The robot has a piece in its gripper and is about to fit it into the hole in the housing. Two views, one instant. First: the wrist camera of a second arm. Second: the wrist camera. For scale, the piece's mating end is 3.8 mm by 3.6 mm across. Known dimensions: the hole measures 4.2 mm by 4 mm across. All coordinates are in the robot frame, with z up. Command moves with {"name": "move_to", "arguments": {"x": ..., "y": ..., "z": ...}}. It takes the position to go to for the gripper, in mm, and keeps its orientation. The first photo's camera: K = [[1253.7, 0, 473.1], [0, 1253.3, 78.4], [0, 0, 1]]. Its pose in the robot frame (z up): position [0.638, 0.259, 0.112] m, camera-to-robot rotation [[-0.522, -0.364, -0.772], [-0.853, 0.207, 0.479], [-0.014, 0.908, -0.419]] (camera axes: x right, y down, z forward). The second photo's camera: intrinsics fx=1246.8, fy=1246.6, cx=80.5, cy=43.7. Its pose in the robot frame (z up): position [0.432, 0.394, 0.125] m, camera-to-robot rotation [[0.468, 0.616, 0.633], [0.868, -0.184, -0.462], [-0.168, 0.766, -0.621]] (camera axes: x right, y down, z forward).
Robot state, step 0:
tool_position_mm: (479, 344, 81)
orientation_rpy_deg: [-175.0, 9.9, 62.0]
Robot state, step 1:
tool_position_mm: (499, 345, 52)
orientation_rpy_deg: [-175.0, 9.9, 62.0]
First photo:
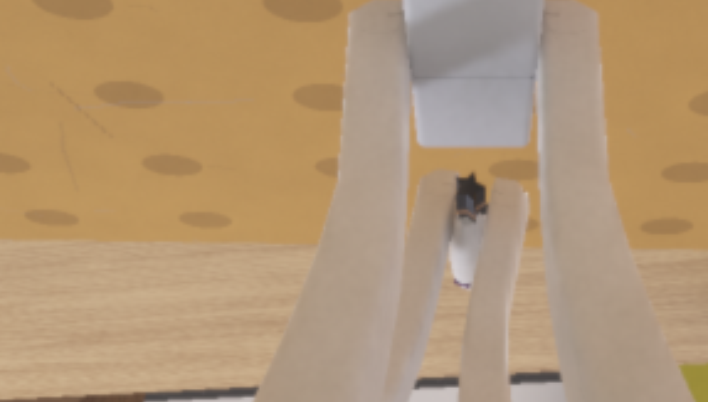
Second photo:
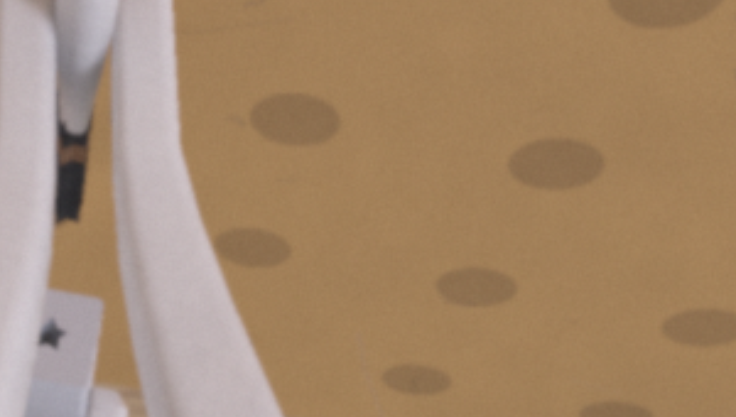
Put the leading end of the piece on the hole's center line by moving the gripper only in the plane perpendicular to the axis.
{"name": "move_to", "arguments": {"x": 499, "y": 345, "z": 53}}

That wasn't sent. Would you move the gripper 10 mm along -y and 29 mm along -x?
{"name": "move_to", "arguments": {"x": 470, "y": 335, "z": 52}}

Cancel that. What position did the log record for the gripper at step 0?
(479, 344, 81)
